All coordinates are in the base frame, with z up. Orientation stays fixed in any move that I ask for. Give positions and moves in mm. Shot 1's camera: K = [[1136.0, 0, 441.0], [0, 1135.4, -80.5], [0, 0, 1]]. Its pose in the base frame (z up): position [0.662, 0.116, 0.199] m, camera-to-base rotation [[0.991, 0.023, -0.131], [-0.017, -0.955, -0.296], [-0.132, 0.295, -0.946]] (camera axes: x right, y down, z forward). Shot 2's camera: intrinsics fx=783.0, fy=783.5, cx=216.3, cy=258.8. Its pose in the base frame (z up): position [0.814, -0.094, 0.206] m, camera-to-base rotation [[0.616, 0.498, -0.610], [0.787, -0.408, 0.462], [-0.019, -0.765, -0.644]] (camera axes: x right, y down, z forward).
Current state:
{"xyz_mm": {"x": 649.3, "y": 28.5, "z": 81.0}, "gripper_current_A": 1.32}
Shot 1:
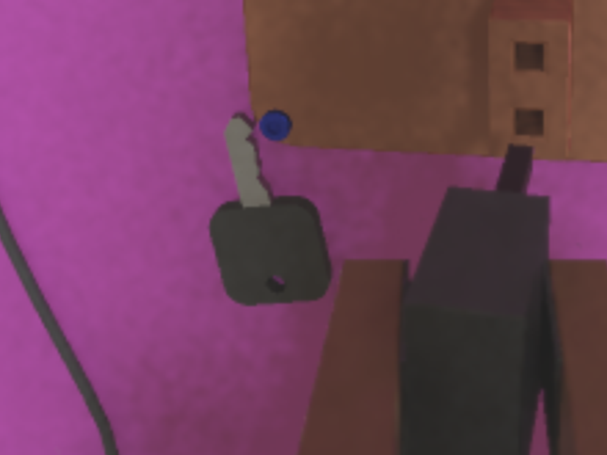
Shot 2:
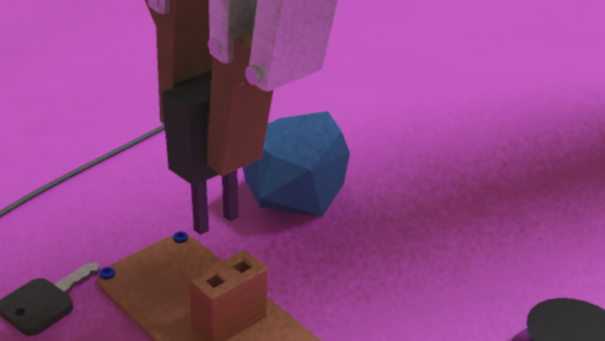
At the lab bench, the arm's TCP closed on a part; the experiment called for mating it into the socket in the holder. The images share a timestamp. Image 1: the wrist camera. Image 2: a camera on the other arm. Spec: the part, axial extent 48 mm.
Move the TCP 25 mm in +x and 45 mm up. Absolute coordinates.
{"x": 674.3, "y": 28.5, "z": 126.0}

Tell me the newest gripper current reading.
1.32 A

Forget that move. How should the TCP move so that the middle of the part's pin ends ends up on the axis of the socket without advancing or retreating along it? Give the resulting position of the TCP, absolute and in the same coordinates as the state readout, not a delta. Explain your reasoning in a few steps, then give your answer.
Now at {"x": 649.3, "y": 28.5, "z": 81.0}
Move by {"x": -0.1, "y": 4.9, "z": 0.0}
x: 649.3 - 0.1 = 649.2
y: 28.5 + 4.9 = 33.4
z: 81.0 + 0.0 = 81.0
Answer: {"x": 649.2, "y": 33.4, "z": 81.0}
